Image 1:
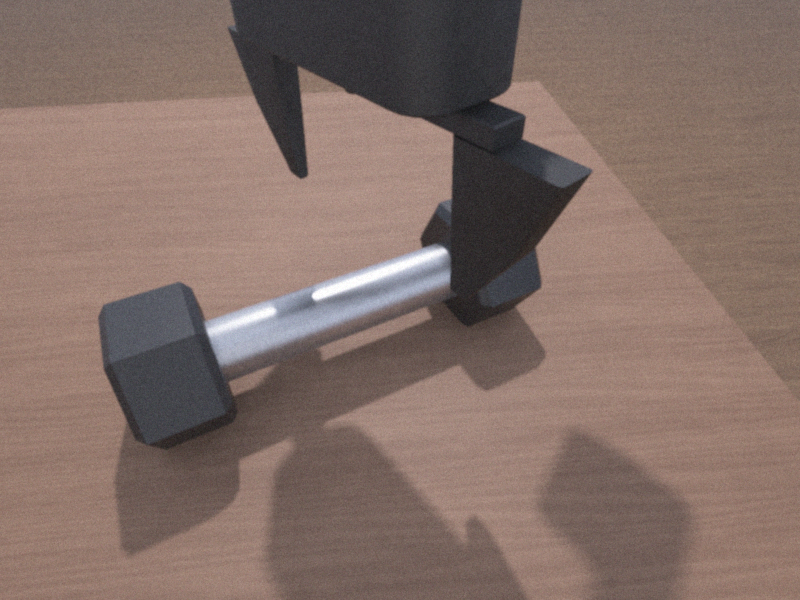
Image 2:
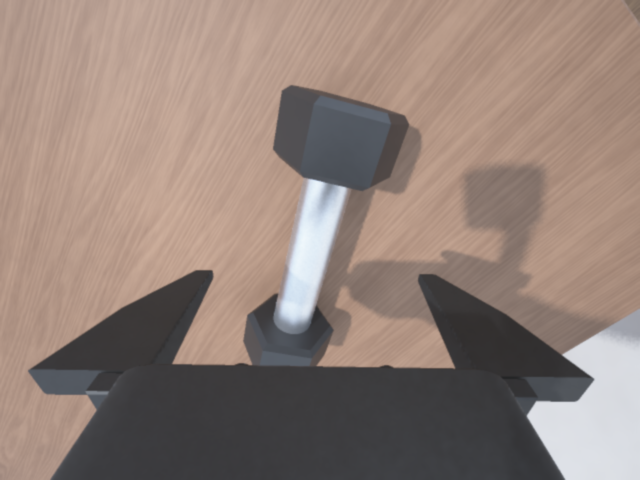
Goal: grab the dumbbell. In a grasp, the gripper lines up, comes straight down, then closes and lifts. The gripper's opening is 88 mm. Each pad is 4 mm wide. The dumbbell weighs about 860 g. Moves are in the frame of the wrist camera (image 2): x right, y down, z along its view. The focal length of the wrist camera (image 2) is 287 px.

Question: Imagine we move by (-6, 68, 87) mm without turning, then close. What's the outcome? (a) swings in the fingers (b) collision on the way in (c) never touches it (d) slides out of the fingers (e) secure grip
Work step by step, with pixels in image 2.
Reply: Open fingertips: (249, 352) and (370, 354)
Their height above the table: 18 mm
Way in: clear.
Between the pads: nothing. They close 3 mm to the side of it.
Answer: c
